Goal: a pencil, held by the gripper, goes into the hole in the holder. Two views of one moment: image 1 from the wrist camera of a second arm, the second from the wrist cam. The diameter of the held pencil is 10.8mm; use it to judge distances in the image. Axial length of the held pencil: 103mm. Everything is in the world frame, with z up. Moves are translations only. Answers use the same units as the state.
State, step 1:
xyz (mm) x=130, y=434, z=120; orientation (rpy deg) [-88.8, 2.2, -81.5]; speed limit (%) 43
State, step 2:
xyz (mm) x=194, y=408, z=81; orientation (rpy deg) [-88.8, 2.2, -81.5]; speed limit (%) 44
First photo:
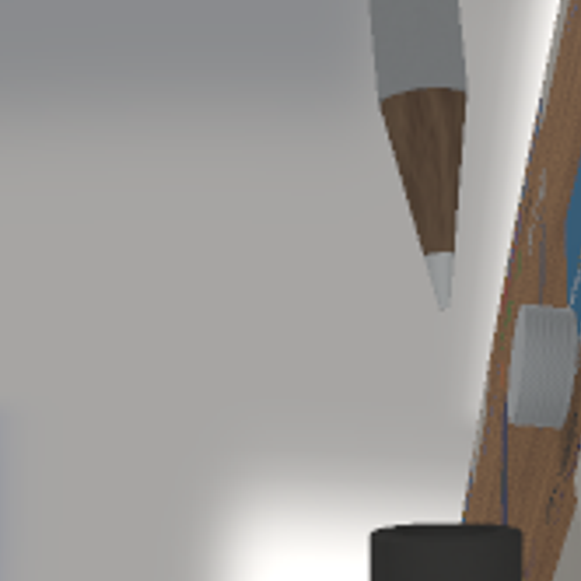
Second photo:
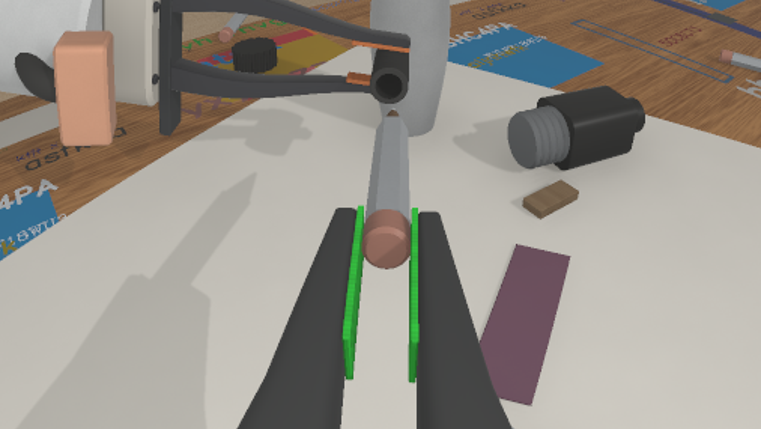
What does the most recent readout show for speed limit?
44%
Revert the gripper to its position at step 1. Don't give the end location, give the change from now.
x=-64, y=26, z=39
